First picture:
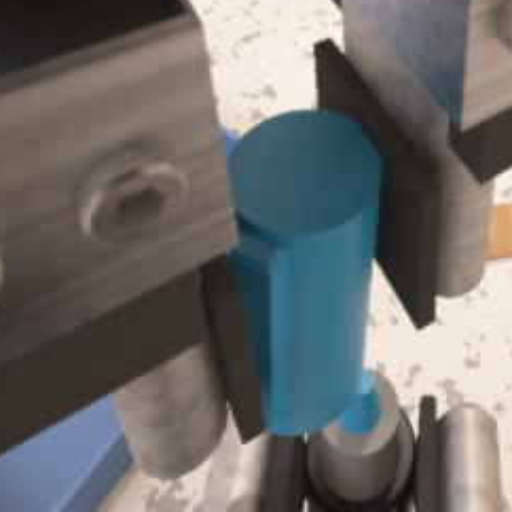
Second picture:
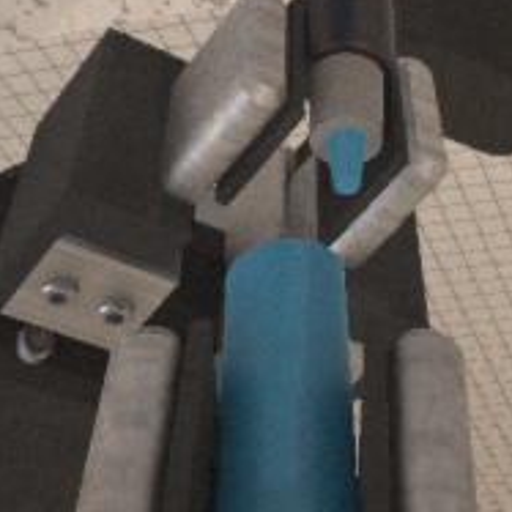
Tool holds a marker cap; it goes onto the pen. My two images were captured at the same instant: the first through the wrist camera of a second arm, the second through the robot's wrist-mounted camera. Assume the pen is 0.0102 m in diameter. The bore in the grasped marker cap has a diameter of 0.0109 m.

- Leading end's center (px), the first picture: (300, 364)
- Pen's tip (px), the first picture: (360, 381)
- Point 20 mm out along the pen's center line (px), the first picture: (359, 272)
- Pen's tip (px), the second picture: (346, 186)
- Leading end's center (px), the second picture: (285, 273)
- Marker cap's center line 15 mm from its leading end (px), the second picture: (287, 431)
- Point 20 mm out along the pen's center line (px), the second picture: (348, 369)
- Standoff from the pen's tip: 10.3 mm
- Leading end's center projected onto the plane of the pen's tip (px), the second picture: (290, 186)
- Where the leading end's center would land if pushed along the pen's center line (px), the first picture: (304, 416)
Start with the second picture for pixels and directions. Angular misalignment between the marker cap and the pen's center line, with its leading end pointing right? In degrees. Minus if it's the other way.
-3
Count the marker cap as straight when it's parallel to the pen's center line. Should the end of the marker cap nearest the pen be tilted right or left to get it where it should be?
right
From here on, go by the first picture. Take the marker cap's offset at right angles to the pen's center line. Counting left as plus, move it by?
-6.2 mm
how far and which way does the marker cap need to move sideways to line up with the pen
6.2 mm right
